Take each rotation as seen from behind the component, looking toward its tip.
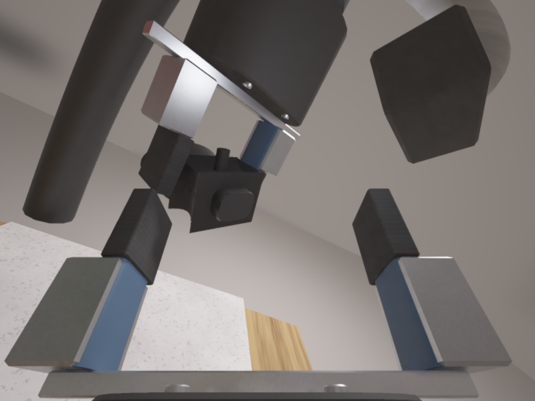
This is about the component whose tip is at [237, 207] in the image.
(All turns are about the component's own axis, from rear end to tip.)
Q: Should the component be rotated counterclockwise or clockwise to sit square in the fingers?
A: counterclockwise
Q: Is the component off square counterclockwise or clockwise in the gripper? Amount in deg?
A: clockwise, 17 deg
